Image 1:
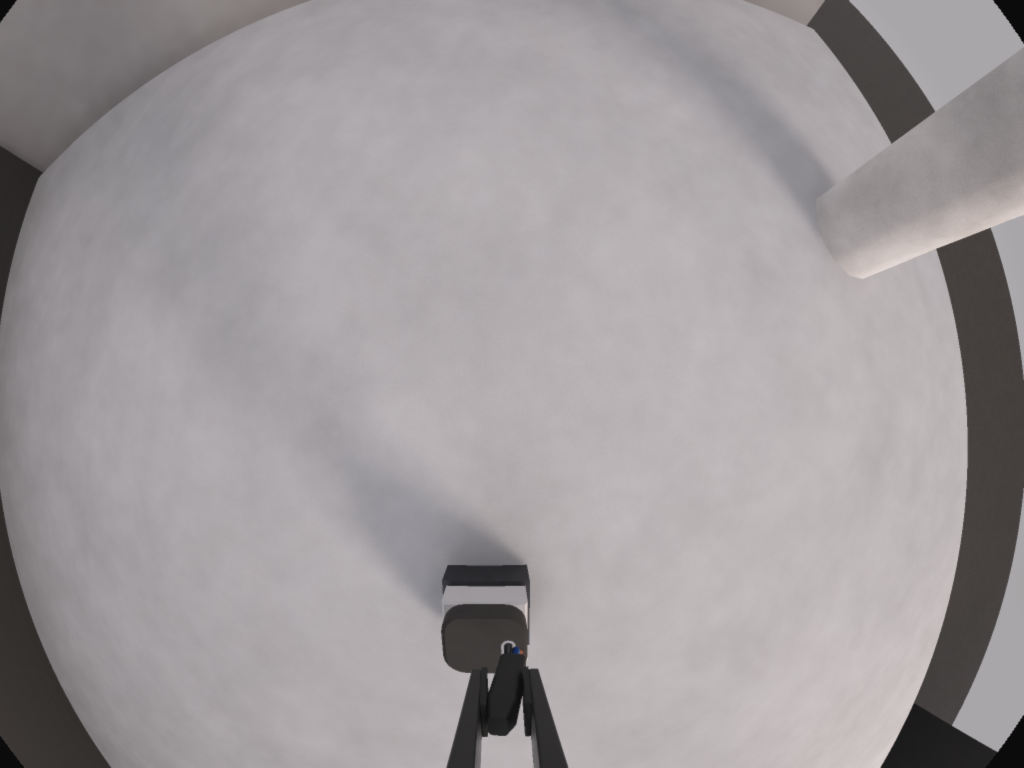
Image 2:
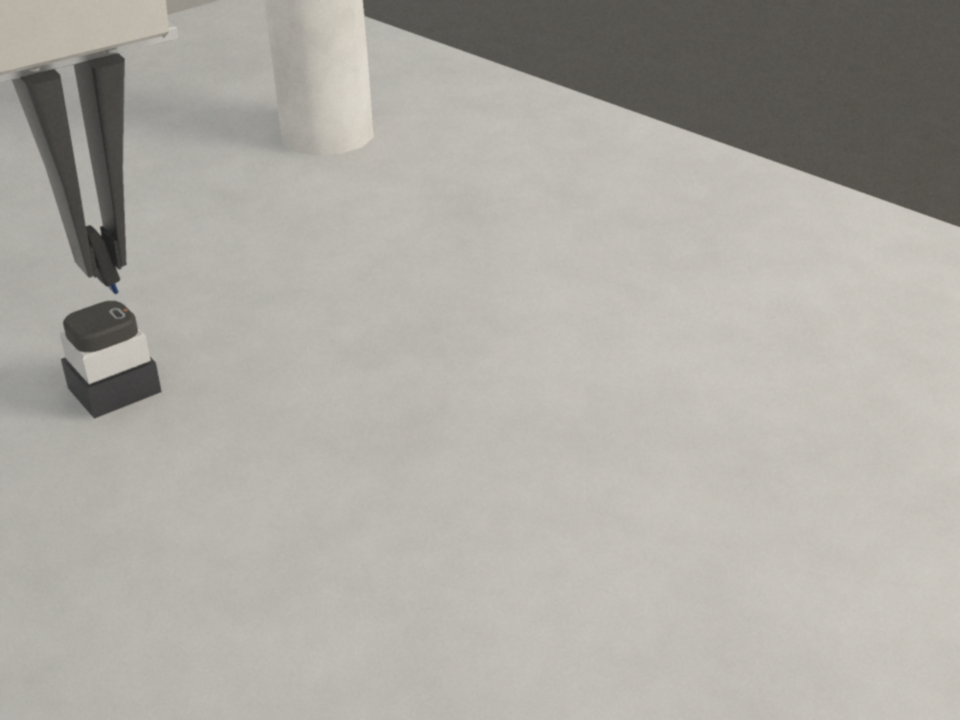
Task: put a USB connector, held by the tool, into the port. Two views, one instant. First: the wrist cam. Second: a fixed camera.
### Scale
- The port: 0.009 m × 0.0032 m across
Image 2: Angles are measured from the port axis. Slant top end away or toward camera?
away
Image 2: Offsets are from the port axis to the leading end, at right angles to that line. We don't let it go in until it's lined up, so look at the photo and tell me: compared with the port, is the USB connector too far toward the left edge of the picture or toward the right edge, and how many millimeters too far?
Toward the right edge, 0.7 mm
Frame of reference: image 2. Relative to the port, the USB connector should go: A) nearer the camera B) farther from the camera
A
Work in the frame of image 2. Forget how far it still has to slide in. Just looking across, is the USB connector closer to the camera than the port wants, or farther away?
farther away
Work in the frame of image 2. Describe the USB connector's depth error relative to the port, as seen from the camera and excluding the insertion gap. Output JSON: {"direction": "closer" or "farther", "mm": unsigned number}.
{"direction": "farther", "mm": 5.7}
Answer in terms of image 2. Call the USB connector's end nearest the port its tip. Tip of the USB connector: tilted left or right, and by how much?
Right by 9°
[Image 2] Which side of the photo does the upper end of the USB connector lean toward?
The left.
